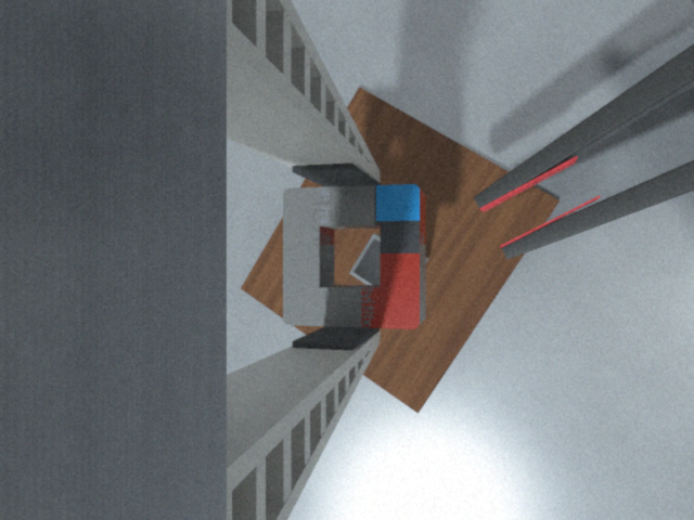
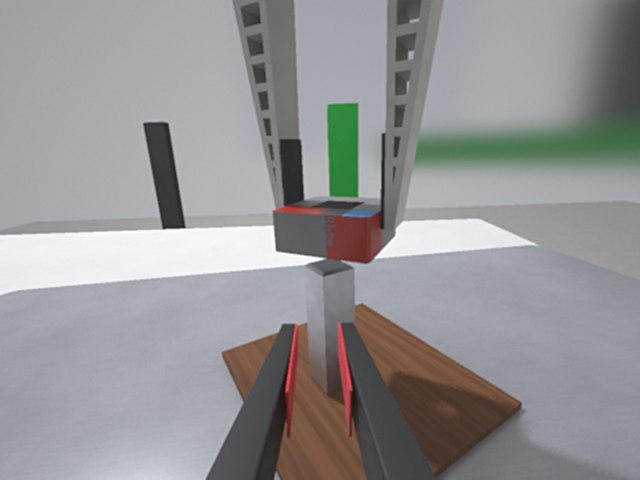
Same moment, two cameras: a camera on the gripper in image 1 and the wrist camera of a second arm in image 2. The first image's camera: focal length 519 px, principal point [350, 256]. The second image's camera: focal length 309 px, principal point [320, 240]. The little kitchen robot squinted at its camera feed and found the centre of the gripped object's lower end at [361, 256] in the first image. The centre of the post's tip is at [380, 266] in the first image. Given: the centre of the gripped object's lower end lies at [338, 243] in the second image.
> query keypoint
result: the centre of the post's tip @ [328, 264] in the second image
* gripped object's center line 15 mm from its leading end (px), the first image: [352, 256]
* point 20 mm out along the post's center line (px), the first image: [369, 267]
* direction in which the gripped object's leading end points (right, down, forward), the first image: [0.24, 0.00, 0.97]
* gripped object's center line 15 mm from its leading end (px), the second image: [338, 213]
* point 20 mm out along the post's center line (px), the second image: [327, 225]
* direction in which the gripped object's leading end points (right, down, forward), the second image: [0.04, 0.96, 0.28]
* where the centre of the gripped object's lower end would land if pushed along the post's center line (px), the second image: [339, 261]
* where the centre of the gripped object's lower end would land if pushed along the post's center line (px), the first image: [367, 256]

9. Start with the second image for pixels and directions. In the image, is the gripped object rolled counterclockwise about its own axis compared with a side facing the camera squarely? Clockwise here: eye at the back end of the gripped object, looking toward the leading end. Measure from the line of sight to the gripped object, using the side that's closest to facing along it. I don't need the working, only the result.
no

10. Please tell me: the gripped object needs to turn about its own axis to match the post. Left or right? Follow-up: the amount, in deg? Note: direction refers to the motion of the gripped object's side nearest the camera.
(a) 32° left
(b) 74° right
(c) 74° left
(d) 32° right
a

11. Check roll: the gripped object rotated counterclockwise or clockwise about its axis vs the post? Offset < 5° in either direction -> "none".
counterclockwise

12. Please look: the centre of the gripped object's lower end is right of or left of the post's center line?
right

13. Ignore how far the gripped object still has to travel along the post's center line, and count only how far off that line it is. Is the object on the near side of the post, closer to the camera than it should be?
No

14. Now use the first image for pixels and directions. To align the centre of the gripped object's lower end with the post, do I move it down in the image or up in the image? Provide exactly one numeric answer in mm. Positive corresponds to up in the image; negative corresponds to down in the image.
-3.6

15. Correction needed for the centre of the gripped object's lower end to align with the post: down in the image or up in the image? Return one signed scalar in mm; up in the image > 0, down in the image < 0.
-3.6
